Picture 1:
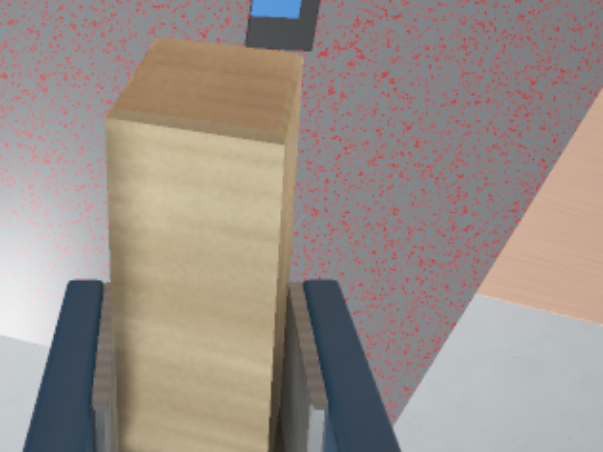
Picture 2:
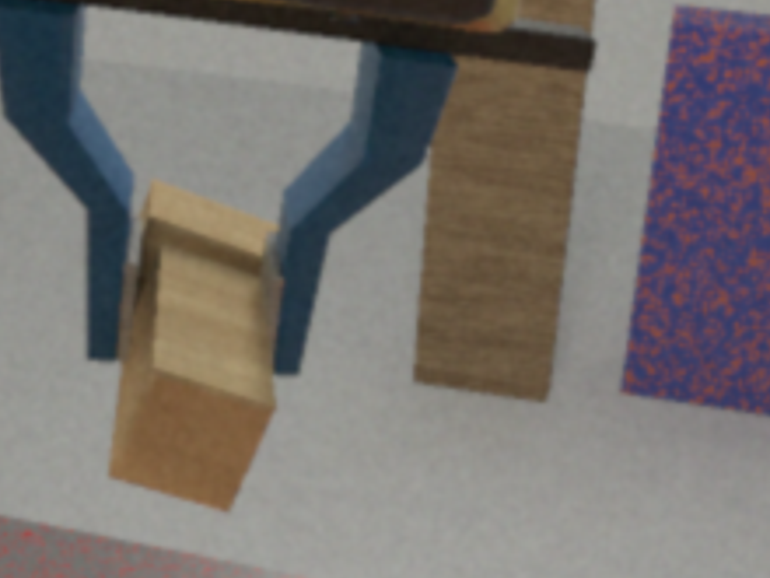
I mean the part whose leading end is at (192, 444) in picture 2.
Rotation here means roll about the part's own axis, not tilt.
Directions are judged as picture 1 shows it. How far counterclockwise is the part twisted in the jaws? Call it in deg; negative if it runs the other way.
-15.1
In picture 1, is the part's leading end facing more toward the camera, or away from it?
Toward
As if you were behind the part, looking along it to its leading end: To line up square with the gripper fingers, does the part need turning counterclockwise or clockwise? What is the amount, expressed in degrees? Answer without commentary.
15.1° clockwise
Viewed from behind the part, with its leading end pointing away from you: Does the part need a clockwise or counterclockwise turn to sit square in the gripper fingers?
Clockwise
